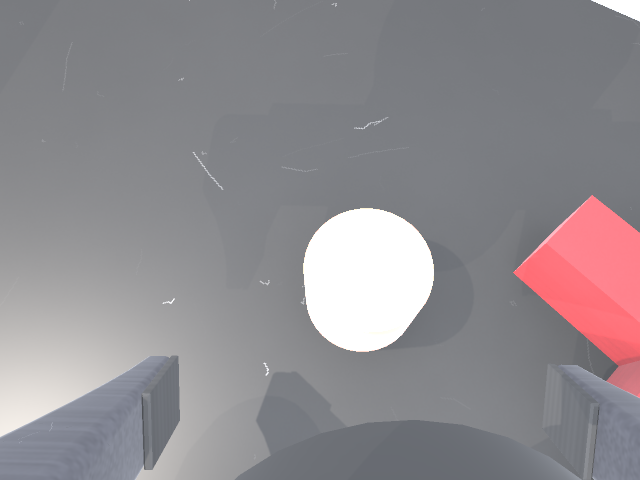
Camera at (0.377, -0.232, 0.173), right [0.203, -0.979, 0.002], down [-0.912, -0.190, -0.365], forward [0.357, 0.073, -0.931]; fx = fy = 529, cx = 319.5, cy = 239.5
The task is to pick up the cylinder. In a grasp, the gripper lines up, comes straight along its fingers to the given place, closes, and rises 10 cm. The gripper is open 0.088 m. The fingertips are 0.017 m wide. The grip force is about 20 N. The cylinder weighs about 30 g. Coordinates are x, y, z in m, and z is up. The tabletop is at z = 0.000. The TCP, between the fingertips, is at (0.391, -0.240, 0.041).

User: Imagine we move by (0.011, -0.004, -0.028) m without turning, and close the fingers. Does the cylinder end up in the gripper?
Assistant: No

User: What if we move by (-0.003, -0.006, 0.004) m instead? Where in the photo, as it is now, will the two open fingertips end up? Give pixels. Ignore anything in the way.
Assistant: (196, 404) and (578, 413)
